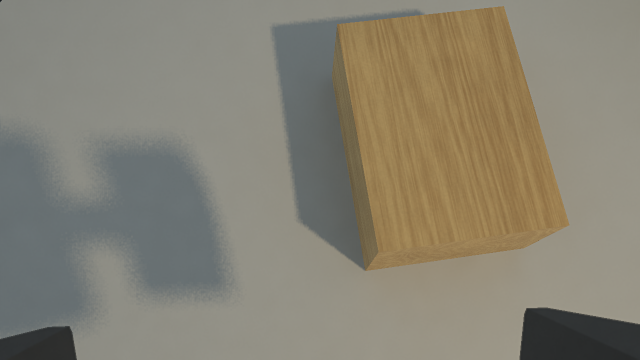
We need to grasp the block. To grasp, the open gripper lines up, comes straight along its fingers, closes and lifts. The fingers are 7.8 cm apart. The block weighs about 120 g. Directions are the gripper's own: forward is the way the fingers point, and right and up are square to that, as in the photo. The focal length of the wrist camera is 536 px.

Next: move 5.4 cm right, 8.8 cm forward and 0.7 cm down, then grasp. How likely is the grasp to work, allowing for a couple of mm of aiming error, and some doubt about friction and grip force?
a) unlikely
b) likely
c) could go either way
b

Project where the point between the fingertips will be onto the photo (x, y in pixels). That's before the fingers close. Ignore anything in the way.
(458, 208)

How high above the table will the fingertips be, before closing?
3.1 cm

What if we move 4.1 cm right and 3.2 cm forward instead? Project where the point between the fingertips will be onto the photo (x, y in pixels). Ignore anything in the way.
(475, 262)

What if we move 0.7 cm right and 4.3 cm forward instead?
(328, 246)
